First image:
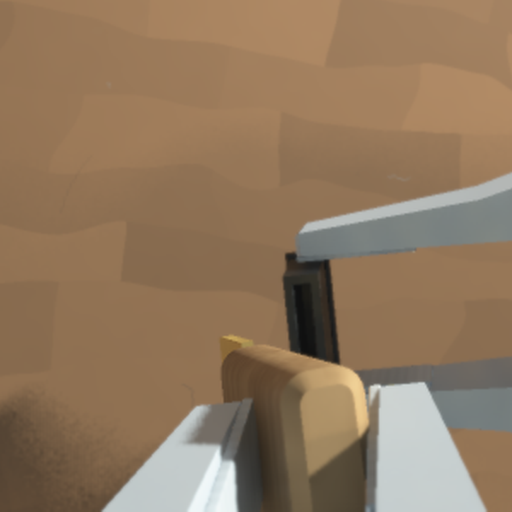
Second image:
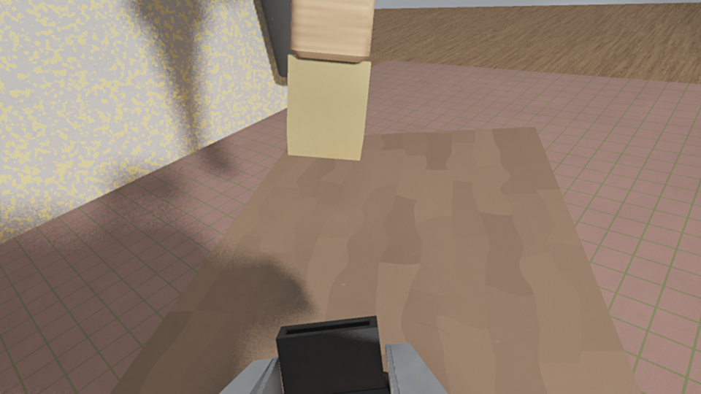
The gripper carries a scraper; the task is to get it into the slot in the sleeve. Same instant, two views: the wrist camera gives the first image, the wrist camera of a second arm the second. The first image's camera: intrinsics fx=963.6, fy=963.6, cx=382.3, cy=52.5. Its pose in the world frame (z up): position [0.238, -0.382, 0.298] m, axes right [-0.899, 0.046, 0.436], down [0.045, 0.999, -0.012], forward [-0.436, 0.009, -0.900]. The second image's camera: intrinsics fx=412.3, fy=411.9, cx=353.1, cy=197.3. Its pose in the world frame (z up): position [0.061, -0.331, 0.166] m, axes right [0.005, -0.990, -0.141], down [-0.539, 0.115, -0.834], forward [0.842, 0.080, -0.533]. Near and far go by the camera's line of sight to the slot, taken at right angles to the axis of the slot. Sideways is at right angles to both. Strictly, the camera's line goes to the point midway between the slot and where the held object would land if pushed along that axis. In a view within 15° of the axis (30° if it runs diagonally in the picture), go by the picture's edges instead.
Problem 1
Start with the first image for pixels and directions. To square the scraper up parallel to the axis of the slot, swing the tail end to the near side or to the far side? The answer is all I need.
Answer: far side
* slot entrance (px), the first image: x=306, y=336
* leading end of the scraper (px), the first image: x=227, y=396
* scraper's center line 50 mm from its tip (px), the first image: x=275, y=429
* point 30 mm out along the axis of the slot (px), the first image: x=295, y=375
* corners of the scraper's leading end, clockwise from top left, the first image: x=219, y=337, x=224, y=336, x=236, y=457, x=231, y=458
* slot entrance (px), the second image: x=327, y=326
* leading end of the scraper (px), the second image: x=324, y=157
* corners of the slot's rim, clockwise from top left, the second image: x=287, y=328, x=369, y=319, x=369, y=324, x=285, y=334
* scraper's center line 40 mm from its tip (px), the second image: x=331, y=27
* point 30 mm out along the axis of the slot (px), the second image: x=315, y=235
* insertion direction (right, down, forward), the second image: [0.12, 0.99, 0.10]
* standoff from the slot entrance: 53.8 mm
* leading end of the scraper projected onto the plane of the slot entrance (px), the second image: x=344, y=311
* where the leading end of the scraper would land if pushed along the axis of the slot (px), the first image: x=262, y=321

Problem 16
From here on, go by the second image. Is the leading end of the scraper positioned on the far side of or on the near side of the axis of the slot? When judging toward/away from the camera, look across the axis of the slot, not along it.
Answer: far side

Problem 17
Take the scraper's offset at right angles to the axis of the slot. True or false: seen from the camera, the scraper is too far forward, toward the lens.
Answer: False
